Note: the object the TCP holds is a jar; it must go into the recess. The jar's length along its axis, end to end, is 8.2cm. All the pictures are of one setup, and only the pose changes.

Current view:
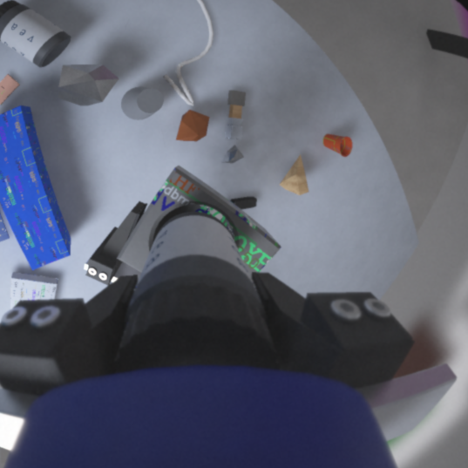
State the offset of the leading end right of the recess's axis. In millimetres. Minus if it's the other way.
0.0

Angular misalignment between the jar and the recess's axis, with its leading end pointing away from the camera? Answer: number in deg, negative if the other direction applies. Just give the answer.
0

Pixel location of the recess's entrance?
[193, 245]

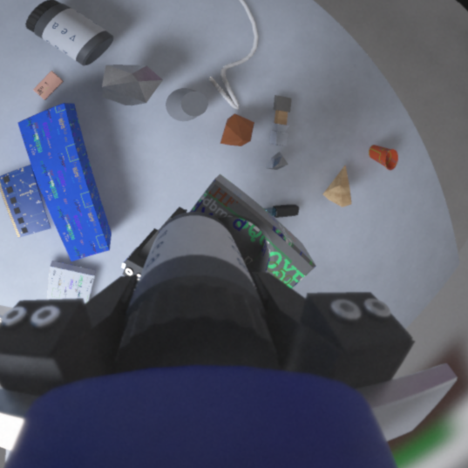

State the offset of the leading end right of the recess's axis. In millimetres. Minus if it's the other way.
-18.7

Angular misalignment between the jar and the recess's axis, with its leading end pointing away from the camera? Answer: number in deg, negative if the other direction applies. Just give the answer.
+3

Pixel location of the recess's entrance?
[229, 258]
